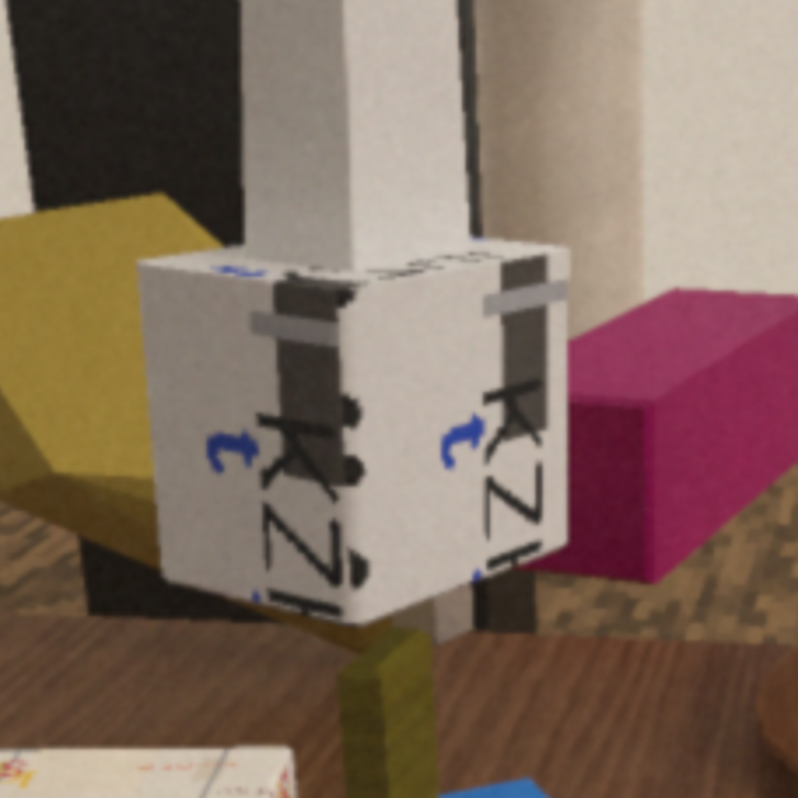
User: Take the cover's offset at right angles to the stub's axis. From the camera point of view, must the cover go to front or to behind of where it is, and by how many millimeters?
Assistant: To behind, 2 mm

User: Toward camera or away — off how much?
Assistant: 2 mm toward the camera.

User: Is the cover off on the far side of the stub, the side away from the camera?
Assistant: No

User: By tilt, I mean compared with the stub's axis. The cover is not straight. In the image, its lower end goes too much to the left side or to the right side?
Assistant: left

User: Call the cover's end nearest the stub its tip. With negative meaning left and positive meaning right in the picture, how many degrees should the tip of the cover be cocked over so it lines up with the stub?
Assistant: 1.7°

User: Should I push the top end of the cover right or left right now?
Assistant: Left
